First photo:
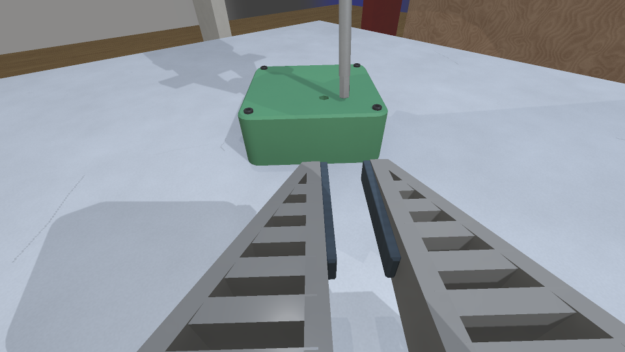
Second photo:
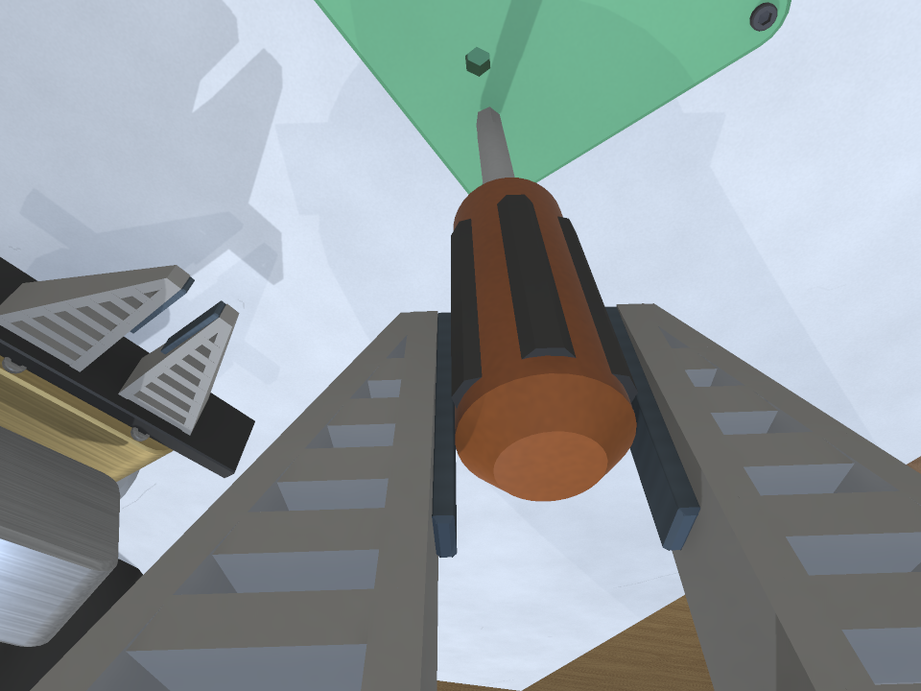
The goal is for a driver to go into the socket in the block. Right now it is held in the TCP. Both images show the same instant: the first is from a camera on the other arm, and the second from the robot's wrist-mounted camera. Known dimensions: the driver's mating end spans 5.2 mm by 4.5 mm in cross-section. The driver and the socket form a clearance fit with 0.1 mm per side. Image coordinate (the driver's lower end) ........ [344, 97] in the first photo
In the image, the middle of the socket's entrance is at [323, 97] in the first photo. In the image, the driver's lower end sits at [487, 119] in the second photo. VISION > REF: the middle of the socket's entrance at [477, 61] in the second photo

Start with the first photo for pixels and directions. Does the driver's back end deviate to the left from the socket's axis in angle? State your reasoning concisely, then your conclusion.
Tip at [344, 97]
30 mm back along its center line: [345, 24]
If it were straight, that would be at [349, 26]
The difference has a component of 3.9 px to the left
At about 2.44 px/mm, that's 3.9 / 2.44 = 1.6 mm
Its back end leans asin(1.6 / 30) = 3° that way, so its tip points to the right
So: Yes
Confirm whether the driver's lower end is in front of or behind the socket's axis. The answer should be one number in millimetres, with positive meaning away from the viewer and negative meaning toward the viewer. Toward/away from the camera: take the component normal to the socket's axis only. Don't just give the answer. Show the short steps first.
The first photo: tip at [344, 97], socket at [323, 97]
The second photo: tip at [487, 119], socket at [477, 61]
Let g be the gap along the axis, d the offset away from the first photo's camera, and s the offset to the right in the first photo
s ≈ 10.1 mm
In the first photo it looks 0.3 mm out along the axis: 0.92 g + 0.4 d - 0.02 s = 0.3
In the second photo it looks 3.1 mm across the axis (right is positive): 0.82 d + 0.57 s = 3.1
Solving: g = 2.0 mm, d = -3.2 mm
So: -3.2
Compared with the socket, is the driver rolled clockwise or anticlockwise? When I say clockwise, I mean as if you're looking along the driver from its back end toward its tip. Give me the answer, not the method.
Clockwise
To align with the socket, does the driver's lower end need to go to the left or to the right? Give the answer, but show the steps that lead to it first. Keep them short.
Tip at [344, 97], socket at [323, 97]
Gap along the axis ≈ 1.9 mm
Pushed straight in, it lands at [344, 100]
Its miss has a component of 20.4 px to the right
Scale that way ≈ 2.02 px/mm
Offset = 20.4 / 2.02 = 10.1 mm
So: Left
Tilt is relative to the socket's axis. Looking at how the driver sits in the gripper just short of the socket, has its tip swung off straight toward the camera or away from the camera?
Its tip has swung 6° toward the camera.
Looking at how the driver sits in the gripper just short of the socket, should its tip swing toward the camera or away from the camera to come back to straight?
Its tip should swing 6° away from the camera.
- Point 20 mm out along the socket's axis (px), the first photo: [324, 55]
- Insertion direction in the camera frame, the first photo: [0.02, 0.75, 0.66]
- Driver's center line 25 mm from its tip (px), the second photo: [495, 164]
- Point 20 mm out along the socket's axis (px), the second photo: [474, 102]
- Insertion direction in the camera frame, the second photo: [0.05, -0.72, 0.70]
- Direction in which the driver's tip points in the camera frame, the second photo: [-0.02, -0.64, 0.77]
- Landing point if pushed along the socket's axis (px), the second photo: [488, 115]
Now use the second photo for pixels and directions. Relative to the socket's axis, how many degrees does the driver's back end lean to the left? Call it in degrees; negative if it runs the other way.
-4
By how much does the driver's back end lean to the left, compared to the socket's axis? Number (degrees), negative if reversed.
-4
